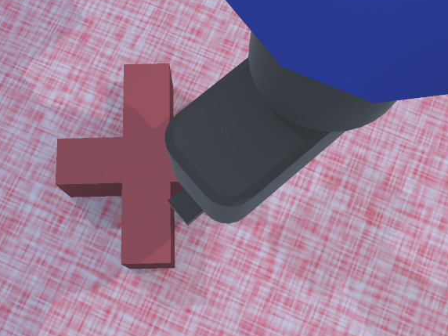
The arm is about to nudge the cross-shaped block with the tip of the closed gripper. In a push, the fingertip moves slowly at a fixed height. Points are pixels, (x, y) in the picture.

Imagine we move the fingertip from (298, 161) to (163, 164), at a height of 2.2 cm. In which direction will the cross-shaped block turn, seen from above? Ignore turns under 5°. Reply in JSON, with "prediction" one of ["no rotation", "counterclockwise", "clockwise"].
{"prediction": "no rotation"}
